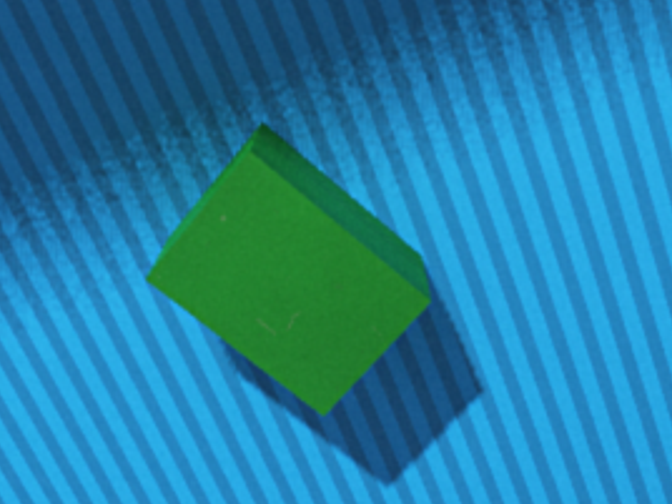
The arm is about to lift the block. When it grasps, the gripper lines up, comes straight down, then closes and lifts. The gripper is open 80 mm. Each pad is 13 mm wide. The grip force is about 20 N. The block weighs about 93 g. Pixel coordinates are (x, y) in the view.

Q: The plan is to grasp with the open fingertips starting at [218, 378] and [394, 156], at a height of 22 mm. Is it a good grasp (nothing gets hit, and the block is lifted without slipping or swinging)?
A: Yes.
